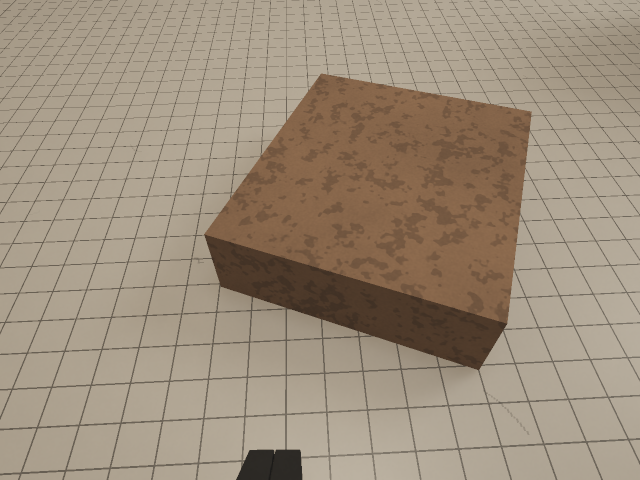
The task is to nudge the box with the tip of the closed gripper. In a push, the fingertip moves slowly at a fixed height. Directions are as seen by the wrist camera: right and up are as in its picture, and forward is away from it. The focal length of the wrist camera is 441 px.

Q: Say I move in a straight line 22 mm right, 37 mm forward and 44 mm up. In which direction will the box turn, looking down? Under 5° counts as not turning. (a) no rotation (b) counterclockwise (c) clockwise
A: a

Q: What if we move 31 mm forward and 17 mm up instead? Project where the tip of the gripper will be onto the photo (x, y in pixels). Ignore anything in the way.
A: [286, 348]

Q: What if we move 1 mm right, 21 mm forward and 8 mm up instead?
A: [288, 395]

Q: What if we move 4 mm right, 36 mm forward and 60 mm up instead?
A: [301, 189]
